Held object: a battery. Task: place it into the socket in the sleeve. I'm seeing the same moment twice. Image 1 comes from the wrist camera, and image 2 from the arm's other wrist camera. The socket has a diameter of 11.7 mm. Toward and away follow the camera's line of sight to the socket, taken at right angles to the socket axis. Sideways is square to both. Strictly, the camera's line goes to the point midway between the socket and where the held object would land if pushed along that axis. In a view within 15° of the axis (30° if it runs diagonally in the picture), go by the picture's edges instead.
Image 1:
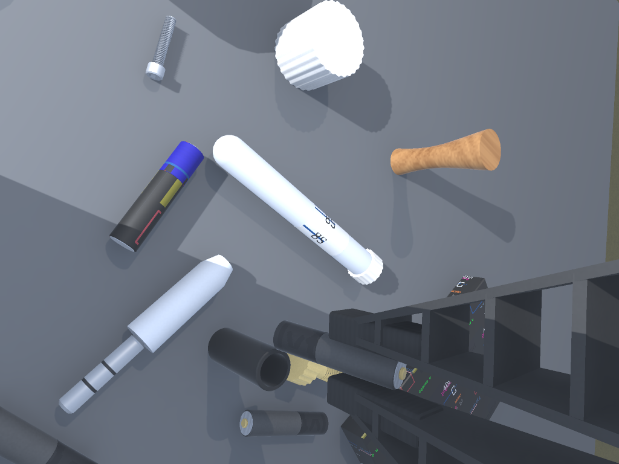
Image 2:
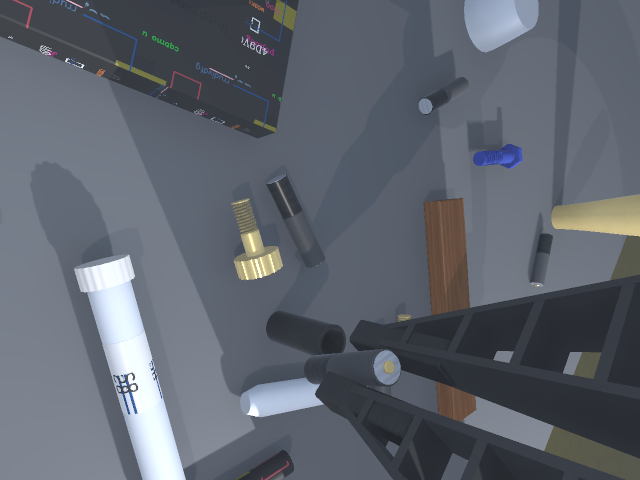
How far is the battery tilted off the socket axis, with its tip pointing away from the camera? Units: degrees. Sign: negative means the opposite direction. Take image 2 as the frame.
16

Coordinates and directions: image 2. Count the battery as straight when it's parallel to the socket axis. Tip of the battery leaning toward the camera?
No

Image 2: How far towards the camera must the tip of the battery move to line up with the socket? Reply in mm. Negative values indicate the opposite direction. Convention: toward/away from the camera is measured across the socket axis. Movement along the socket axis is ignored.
-6

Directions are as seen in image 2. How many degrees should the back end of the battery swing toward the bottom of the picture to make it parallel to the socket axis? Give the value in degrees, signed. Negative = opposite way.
12

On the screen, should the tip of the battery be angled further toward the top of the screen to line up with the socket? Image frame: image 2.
Yes

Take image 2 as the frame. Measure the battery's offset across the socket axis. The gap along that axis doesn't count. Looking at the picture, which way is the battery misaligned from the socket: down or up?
Down

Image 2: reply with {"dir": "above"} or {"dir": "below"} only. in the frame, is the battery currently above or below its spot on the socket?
{"dir": "below"}

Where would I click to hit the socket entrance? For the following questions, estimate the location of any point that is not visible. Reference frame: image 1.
(274, 370)

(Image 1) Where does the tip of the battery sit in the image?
(281, 334)

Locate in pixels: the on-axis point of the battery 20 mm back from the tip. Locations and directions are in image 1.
(330, 350)

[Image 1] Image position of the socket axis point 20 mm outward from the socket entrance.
(309, 387)

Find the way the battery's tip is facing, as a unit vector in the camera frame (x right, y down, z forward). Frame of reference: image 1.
[-0.83, -0.12, 0.54]

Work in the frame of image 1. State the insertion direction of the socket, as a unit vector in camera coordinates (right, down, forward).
[-0.62, -0.02, 0.78]

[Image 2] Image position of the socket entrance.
(332, 343)

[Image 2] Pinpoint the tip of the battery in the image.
(316, 369)

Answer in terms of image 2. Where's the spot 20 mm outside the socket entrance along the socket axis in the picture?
(369, 355)

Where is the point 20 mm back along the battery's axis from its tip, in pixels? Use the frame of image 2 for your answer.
(343, 368)

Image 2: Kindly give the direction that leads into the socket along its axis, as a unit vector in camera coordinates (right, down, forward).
[-0.62, -0.02, 0.78]

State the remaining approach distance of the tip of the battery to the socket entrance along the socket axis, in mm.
2 mm

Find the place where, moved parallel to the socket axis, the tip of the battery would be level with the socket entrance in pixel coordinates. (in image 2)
(313, 368)

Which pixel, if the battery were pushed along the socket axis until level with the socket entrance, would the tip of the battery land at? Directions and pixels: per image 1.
(278, 333)

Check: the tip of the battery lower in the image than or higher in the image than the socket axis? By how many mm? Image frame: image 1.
Higher, 12 mm
